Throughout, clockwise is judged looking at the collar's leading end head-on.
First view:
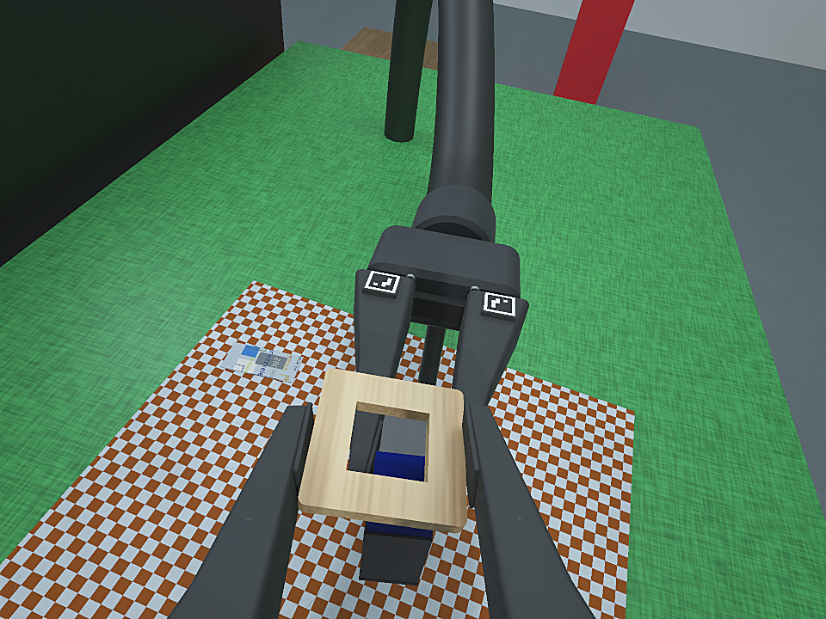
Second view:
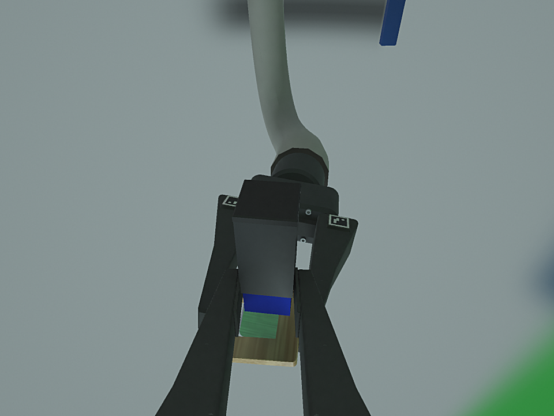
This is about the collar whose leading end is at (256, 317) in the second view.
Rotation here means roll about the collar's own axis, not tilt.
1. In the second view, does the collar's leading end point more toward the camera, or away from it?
toward

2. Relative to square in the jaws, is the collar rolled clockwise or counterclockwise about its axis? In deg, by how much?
counterclockwise, 4°
